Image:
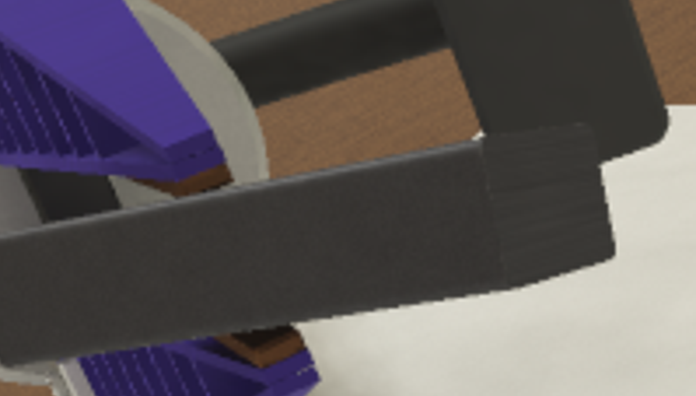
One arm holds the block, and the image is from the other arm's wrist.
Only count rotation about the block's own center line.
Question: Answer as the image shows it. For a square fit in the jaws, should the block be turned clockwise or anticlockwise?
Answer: Anticlockwise
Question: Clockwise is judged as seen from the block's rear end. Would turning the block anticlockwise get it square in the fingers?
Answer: No
